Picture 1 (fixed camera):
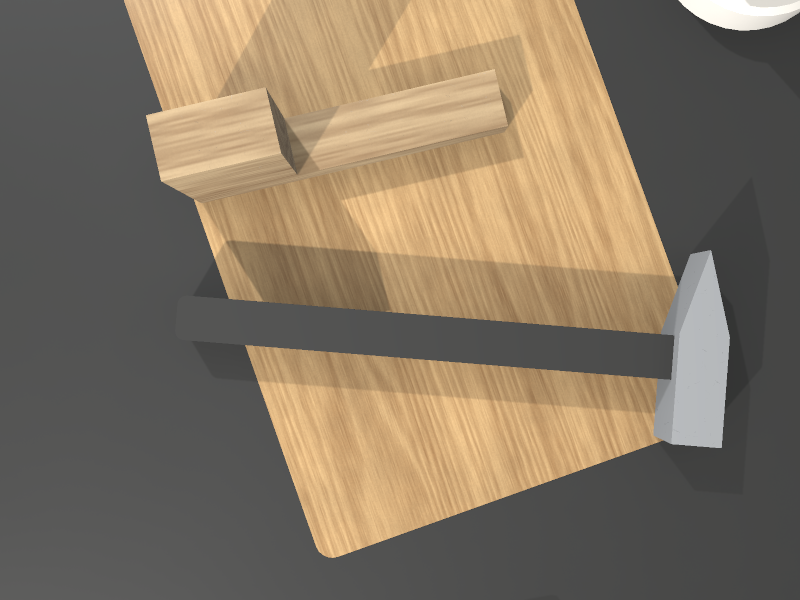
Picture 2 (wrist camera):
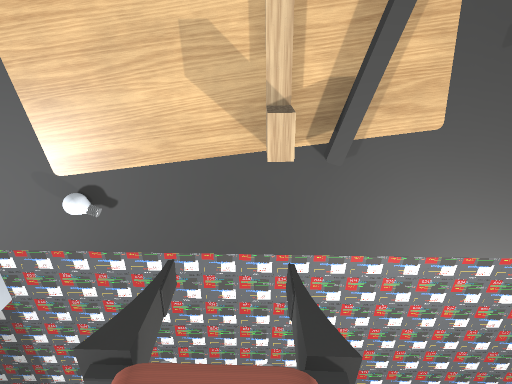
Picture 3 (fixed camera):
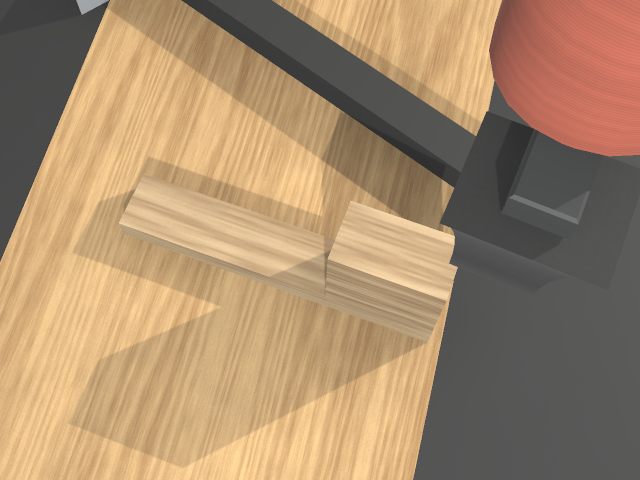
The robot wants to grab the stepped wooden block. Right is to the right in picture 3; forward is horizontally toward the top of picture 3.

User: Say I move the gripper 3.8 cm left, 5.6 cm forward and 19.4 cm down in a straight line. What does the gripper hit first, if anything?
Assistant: Nothing
